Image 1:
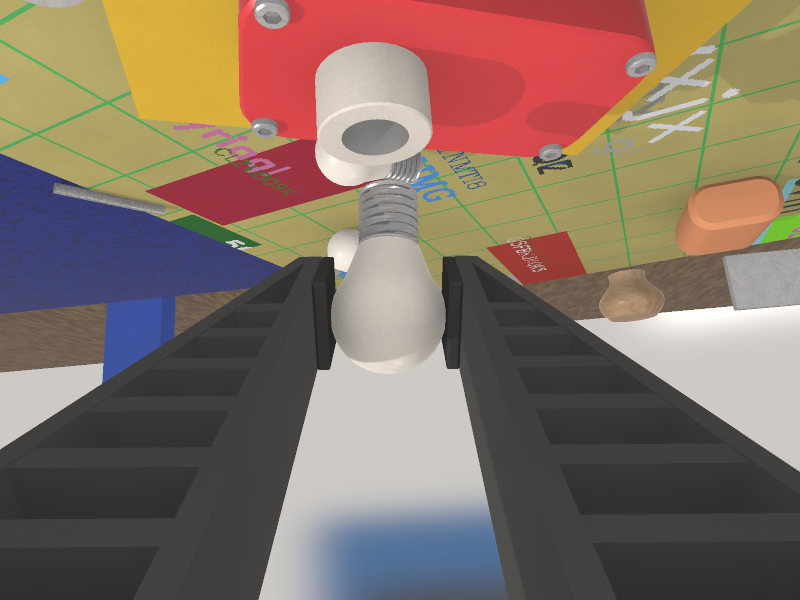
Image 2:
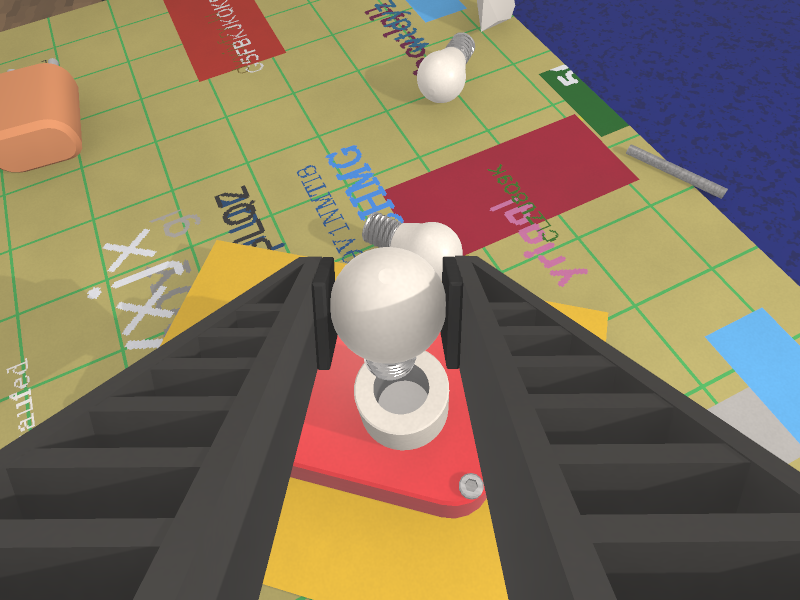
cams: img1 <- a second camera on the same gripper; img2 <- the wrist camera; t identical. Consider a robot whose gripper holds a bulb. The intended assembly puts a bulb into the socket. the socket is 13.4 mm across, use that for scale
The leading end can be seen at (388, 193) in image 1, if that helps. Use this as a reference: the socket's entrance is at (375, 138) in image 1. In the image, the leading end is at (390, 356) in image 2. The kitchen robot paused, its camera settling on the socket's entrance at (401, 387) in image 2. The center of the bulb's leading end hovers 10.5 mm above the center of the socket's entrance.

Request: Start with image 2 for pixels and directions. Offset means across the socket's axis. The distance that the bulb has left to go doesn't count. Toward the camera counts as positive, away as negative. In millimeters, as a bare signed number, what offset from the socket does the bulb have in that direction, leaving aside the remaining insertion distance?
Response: -3
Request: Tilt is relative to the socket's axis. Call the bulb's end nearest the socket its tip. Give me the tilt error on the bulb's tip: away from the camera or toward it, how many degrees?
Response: Away from the camera, 4.0°
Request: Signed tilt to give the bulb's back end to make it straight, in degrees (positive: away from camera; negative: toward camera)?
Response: +4.0°
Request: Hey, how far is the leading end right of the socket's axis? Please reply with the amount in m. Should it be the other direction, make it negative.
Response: -0.001
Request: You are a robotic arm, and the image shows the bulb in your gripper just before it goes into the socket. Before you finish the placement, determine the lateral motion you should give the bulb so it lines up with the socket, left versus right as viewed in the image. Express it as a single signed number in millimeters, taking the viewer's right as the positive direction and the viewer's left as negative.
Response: +1 mm
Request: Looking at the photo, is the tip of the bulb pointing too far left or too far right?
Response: It's pointing too far left.
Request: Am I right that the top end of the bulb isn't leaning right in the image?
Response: No
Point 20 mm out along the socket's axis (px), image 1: (381, 232)
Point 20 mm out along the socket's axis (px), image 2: (395, 350)
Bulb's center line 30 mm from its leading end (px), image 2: (387, 293)
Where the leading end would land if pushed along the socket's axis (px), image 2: (393, 375)
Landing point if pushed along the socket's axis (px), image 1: (385, 146)
